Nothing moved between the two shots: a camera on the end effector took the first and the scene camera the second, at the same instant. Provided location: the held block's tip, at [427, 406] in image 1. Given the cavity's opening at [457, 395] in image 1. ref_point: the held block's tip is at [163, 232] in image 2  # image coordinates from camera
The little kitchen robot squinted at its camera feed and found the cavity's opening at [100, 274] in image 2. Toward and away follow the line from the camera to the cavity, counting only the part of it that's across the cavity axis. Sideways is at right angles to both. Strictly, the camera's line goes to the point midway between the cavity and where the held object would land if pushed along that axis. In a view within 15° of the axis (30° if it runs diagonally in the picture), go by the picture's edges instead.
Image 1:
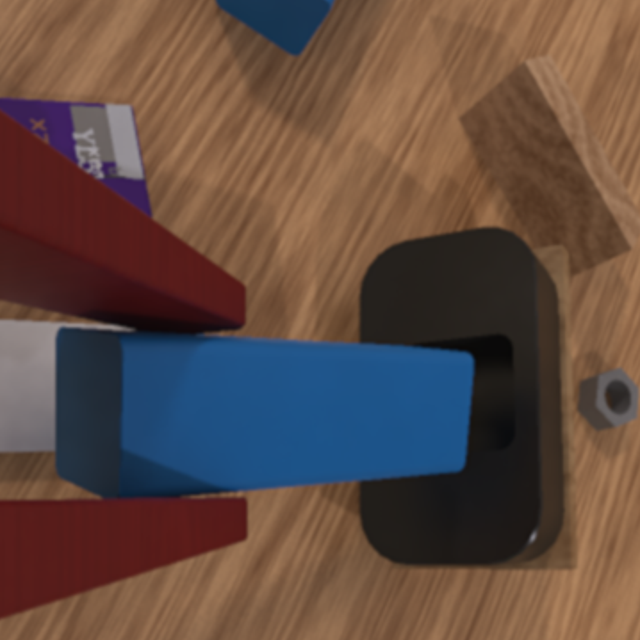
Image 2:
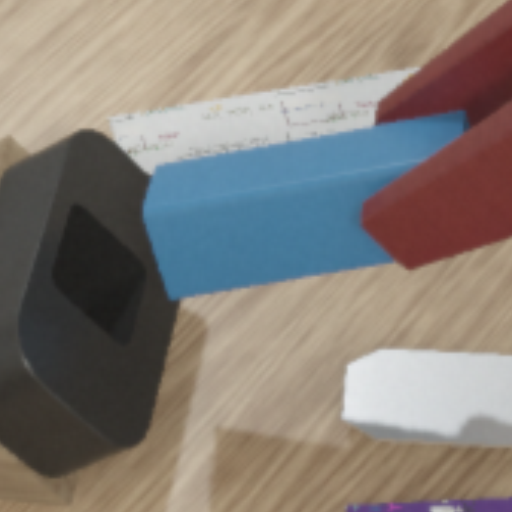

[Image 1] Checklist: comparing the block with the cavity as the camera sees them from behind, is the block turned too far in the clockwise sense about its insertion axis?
Yes

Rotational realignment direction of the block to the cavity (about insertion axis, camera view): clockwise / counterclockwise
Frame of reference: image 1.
counterclockwise

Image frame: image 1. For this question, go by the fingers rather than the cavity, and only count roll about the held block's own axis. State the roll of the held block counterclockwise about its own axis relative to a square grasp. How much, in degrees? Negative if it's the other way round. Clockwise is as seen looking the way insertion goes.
-12

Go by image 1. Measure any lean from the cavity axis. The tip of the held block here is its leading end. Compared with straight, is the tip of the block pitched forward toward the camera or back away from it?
The tip is pitched forward toward the camera.

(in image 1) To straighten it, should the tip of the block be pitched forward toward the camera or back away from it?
The tip should be pitched back away from the camera.

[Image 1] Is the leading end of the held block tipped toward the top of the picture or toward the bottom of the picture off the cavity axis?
up

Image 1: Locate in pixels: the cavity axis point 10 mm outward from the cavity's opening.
[442, 387]

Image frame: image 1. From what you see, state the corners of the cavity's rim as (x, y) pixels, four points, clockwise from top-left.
[404, 344], [513, 331], [515, 449], [404, 455]

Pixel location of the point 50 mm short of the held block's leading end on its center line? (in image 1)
[211, 409]

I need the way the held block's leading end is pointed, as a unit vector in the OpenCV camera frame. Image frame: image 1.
[0.73, -0.06, 0.68]

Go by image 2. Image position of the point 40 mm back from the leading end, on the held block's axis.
[337, 202]

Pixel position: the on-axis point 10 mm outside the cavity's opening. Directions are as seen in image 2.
[133, 259]

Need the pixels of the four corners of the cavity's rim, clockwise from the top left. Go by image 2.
[73, 197], [149, 268], [127, 352], [48, 281]

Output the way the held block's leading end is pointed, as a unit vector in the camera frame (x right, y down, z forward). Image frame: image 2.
[-0.98, 0.16, 0.15]

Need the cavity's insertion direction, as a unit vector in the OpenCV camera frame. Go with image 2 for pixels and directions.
[-0.80, 0.32, 0.50]

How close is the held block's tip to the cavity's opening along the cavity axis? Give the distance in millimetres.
17.1 mm

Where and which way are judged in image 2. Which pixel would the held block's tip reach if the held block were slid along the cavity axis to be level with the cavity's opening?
[107, 259]

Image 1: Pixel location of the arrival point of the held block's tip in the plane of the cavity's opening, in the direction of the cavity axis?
[455, 419]
